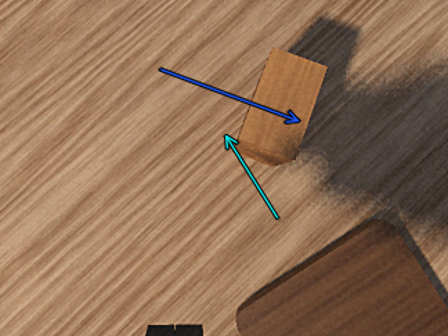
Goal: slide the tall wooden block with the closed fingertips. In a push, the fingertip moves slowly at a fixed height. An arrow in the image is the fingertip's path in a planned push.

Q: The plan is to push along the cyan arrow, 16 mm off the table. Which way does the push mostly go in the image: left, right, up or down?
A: up

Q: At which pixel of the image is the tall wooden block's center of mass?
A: (272, 115)

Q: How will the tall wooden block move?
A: It slides, and turns clockwise by about 30° (seen from above).
